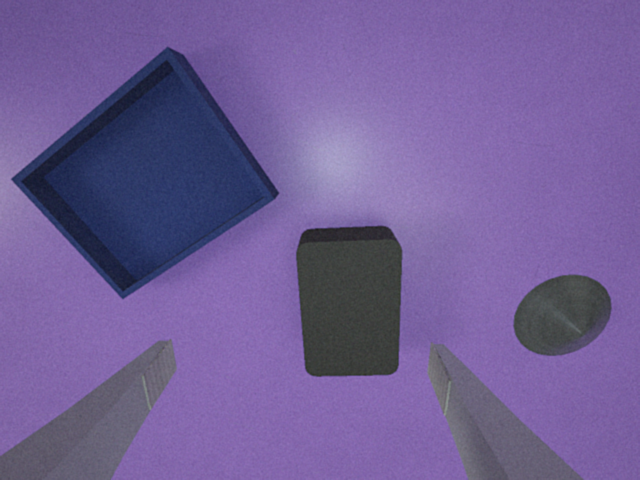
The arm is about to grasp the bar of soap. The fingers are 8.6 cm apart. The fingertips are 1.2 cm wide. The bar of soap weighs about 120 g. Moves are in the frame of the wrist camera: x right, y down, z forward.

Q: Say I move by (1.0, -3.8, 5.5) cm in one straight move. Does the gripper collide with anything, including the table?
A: No.

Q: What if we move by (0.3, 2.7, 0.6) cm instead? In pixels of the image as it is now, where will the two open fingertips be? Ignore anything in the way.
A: (191, 423) and (431, 428)

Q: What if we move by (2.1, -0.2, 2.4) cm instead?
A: (250, 329) and (459, 332)

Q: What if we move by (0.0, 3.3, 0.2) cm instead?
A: (176, 448) and (427, 454)

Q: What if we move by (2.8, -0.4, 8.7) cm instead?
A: (285, 298) and (428, 299)
